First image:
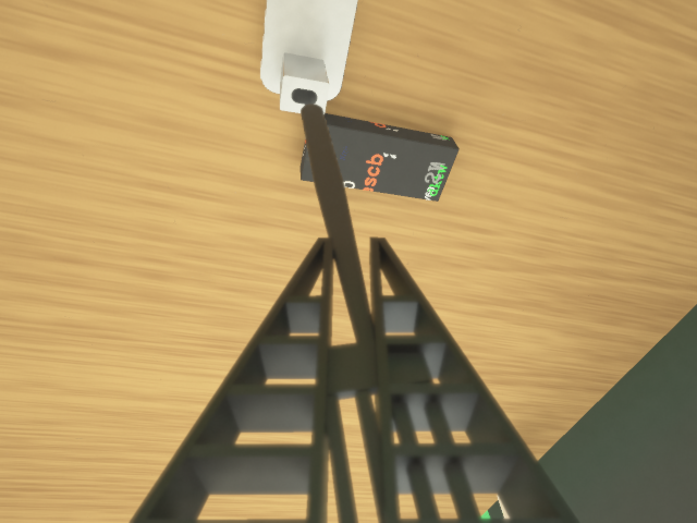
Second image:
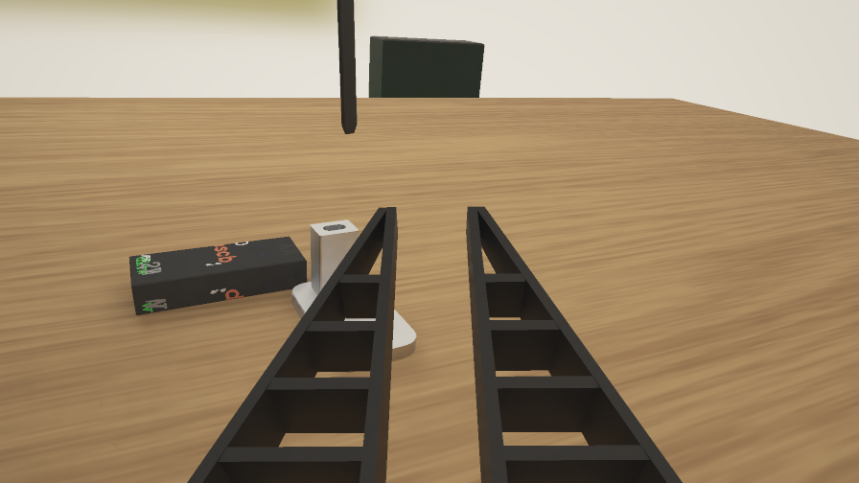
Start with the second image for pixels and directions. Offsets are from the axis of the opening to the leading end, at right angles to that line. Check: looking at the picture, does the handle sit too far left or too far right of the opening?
Too far right
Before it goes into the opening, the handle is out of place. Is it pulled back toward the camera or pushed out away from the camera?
Pulled back
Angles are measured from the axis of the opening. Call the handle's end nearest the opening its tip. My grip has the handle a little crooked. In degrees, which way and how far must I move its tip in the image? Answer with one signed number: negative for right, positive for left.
2°
